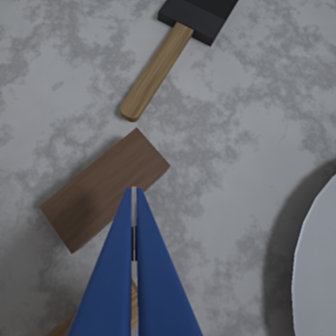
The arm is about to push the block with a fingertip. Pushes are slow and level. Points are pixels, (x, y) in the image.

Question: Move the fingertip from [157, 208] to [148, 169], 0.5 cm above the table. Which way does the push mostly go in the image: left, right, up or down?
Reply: up

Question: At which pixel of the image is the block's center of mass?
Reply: [109, 188]

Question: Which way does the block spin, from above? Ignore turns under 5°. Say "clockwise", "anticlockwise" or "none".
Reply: anticlockwise
